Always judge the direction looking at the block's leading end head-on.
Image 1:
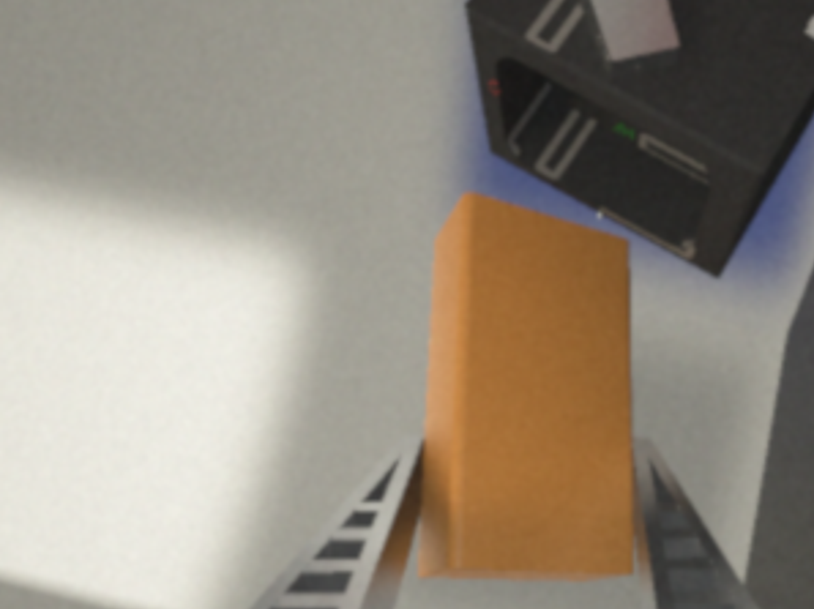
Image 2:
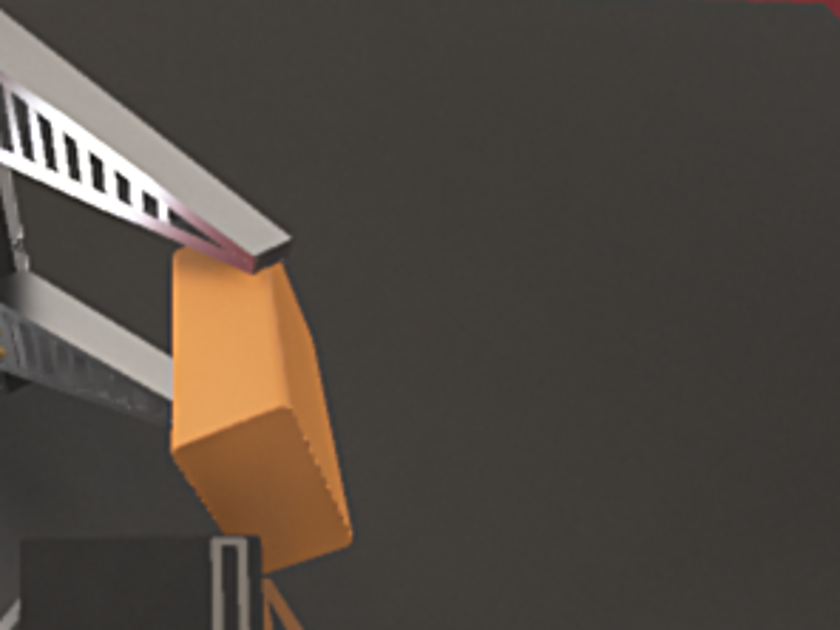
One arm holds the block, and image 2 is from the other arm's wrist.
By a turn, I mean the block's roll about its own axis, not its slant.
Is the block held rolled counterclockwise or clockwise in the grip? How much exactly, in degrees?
counterclockwise, 26°
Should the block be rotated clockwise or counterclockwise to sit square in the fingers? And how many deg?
clockwise, 26°
